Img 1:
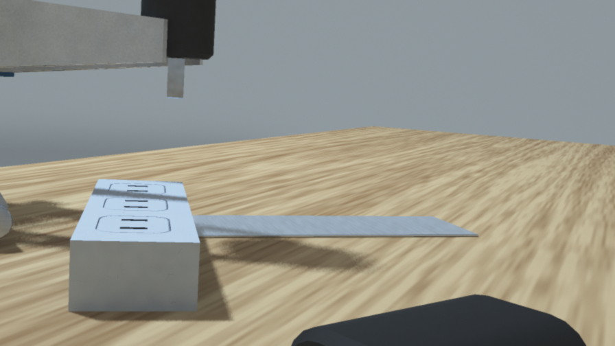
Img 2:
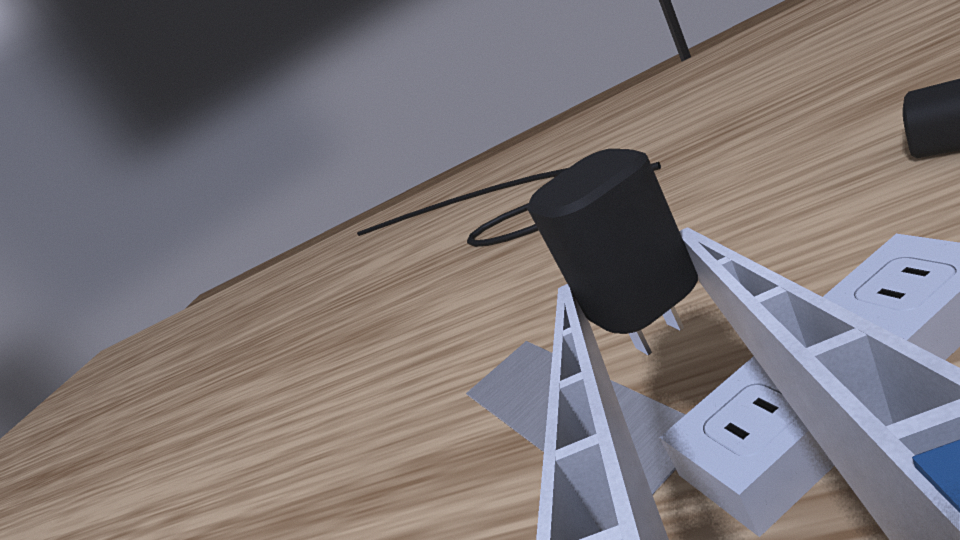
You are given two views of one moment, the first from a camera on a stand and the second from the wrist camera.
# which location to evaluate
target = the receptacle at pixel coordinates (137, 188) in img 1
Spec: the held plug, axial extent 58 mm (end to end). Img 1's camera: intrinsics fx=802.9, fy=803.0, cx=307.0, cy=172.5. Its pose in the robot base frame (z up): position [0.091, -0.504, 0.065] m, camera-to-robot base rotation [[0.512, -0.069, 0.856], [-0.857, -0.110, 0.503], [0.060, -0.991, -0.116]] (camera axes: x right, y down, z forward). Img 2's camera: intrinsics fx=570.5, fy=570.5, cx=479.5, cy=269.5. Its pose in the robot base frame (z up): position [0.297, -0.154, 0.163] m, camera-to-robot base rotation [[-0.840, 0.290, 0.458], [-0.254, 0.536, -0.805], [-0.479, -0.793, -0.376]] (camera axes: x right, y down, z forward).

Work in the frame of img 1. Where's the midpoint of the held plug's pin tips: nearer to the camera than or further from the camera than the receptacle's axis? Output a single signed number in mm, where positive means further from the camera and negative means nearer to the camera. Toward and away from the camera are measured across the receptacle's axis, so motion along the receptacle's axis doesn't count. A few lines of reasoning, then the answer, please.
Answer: Img 1: tip at (174, 97), receptacle at (137, 188)
Img 2: tip at (660, 338), receptacle at (751, 418)
Let g be the gap along the axis, d the offset away from img 1's camera, and s the offset to the right in img 1
s ≈ 12.9 mm
In img 1 it looks 36.1 mm out along the axis: 0.99 g + 0.14 d = 36.1
In img 2 it looks -15.1 mm across the axis (right is positive): -0.85 d - 0.52 s = -15.1
Solving: g = 35.1 mm, d = 9.9 mm
=> 9.9
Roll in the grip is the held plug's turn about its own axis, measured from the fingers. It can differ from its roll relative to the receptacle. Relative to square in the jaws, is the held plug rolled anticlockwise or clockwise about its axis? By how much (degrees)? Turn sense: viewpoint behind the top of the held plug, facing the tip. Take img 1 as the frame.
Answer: Anticlockwise, 23°
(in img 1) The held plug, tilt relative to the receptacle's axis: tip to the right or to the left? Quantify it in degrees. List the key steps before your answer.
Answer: Tip at (174, 97)
30 mm back along its center line: (178, 20)
If it were straight, that would be at (178, 20)
The difference has a component of 0.0 px to the right
At about 2.61 px/mm, that's 0.0 / 2.61 = 0.0 mm
Its top leans asin(0.0 / 30) = 0° that way
=> 0°
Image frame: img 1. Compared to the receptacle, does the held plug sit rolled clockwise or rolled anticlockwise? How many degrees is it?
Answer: Clockwise, 2°
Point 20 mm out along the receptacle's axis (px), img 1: (139, 136)
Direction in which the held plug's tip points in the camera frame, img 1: [-0.06, 0.99, 0.12]
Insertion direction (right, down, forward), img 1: [-0.06, 0.99, 0.12]
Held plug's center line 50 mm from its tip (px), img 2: (594, 201)
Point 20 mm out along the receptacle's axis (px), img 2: (730, 371)
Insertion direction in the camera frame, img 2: [0.48, 0.79, 0.38]
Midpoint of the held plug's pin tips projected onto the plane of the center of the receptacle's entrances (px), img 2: (698, 418)
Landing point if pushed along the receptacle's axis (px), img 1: (171, 186)
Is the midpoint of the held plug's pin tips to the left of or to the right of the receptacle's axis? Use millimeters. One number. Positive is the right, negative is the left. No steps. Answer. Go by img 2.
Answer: -14.8
